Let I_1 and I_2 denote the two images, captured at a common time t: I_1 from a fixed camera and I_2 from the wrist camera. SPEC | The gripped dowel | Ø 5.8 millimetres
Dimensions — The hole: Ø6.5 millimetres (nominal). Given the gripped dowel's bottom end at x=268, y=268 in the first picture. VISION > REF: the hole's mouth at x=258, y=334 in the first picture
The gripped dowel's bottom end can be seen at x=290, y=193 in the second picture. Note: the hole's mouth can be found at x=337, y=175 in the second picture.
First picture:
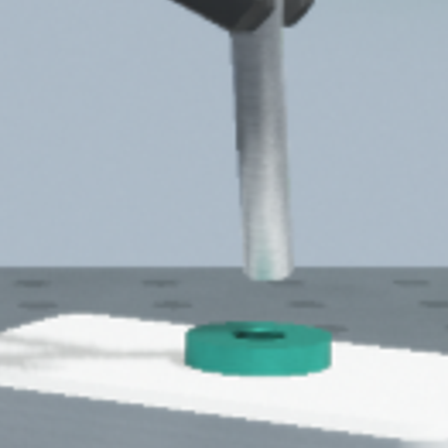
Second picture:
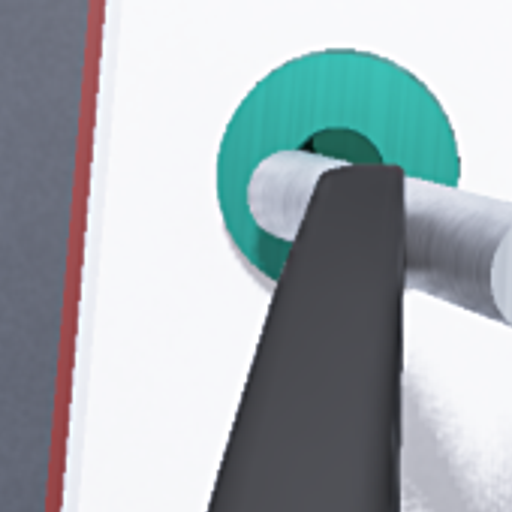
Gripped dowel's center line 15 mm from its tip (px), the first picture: x=262, y=153
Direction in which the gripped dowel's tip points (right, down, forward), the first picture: [0.08, 0.79, 0.61]
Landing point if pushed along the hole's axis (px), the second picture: x=299, y=175
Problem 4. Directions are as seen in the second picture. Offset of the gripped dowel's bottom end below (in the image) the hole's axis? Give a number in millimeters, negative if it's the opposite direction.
0.0
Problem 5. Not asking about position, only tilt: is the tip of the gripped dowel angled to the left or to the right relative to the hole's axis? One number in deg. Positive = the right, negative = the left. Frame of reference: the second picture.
-21
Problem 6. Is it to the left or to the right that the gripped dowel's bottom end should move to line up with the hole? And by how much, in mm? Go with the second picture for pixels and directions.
2.7 mm right
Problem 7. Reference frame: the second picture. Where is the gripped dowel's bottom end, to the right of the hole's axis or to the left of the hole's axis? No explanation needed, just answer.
Left
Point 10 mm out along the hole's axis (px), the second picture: x=326, y=200
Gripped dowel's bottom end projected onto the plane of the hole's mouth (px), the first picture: x=267, y=331
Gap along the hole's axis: 7.4 mm
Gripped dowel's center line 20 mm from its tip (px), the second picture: x=386, y=223
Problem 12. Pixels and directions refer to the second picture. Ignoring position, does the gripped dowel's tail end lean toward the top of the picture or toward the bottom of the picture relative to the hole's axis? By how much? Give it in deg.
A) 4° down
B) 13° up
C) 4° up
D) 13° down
C
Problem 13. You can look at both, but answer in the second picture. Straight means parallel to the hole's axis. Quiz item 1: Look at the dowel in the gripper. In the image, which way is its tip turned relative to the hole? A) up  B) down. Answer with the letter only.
B
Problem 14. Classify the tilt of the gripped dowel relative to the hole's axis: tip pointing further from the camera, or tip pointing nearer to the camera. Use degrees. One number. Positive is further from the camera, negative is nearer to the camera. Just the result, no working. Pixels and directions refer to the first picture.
+21
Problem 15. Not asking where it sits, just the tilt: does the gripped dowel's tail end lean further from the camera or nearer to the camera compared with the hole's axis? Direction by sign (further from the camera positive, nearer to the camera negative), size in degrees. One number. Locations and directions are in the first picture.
-21
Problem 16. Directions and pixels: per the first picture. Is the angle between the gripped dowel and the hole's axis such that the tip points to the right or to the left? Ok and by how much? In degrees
4° right
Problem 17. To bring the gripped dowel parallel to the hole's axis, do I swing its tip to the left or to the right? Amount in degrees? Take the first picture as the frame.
4° left
